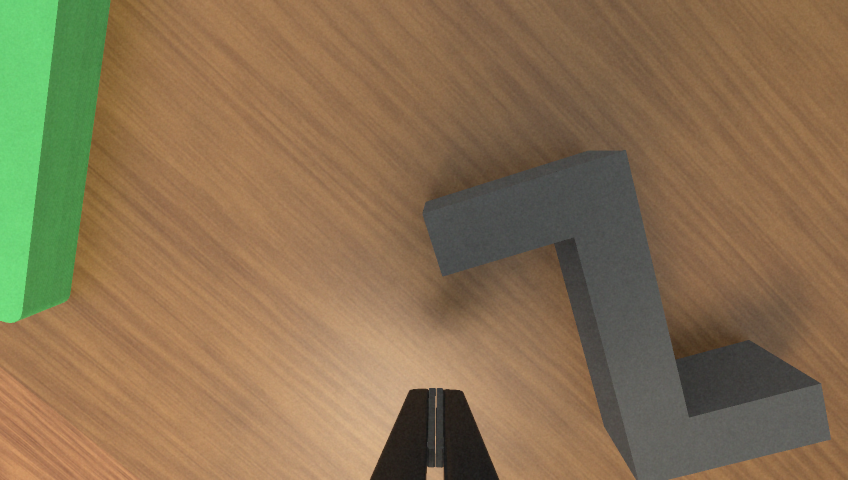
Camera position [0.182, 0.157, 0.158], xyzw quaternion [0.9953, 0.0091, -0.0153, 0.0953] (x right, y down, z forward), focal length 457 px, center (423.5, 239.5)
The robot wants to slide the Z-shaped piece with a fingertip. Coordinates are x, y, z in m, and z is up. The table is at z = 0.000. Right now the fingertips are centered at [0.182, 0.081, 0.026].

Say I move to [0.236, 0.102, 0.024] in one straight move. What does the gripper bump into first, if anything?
The Z-shaped piece
